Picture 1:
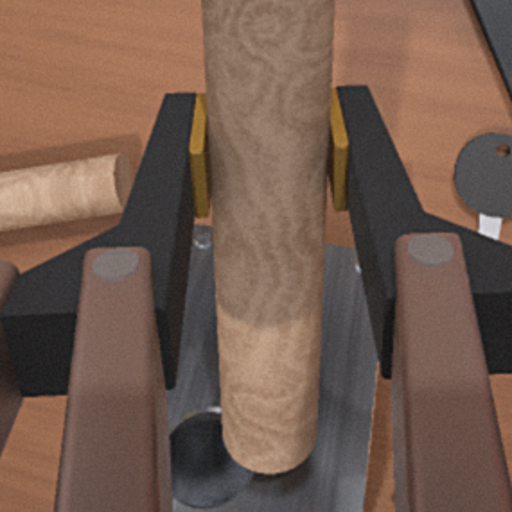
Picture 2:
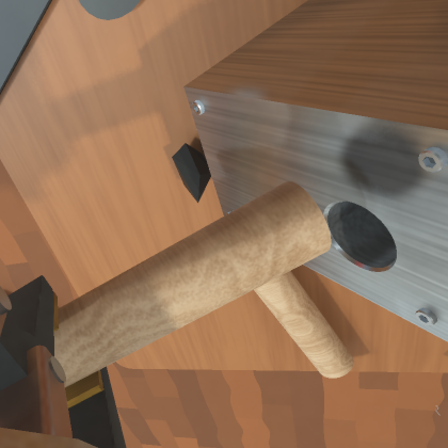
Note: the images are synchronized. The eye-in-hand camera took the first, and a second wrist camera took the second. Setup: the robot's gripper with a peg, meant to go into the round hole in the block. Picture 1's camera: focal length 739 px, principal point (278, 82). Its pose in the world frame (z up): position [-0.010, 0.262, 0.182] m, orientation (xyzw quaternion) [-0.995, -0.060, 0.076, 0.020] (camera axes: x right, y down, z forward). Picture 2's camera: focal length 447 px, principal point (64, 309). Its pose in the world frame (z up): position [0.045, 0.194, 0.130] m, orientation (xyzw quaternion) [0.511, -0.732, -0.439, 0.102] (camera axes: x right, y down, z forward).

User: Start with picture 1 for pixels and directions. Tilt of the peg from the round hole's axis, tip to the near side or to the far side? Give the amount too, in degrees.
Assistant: near side, 11°
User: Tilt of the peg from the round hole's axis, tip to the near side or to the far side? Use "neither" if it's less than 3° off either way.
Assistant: near side
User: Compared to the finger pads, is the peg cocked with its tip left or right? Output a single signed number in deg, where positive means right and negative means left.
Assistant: -2
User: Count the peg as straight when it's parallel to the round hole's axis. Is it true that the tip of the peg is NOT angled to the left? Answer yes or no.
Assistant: no
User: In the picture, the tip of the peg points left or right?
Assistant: left
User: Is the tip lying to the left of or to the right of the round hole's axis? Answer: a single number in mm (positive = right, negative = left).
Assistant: +12
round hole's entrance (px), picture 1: (207, 455)
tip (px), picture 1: (269, 429)
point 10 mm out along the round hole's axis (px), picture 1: (203, 432)
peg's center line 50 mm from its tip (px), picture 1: (269, 220)
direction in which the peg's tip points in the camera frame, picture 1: [0.00, 0.88, 0.47]
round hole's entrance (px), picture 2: (357, 237)
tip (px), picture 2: (304, 217)
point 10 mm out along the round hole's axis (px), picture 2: (321, 261)
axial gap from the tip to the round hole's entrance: 10 mm
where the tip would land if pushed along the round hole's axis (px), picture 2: (342, 190)
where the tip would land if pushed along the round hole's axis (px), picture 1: (270, 453)
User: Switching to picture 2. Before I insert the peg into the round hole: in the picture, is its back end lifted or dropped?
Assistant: Lifted
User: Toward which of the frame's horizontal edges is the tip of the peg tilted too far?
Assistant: Toward the bottom edge
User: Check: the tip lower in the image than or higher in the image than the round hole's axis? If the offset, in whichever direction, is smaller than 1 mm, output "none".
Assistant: higher
